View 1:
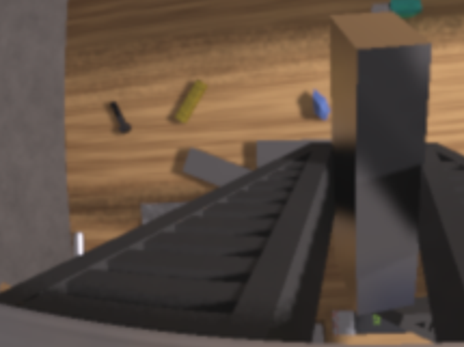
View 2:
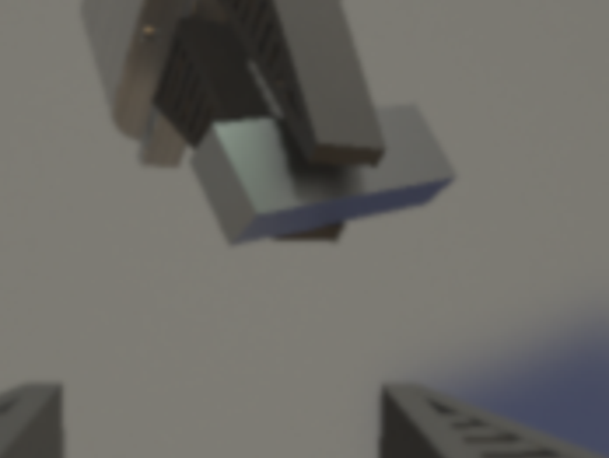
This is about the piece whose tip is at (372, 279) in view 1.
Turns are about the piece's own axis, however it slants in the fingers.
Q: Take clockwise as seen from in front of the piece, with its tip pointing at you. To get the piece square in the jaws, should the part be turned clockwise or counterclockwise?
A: Counterclockwise
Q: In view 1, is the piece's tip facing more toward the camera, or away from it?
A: Away
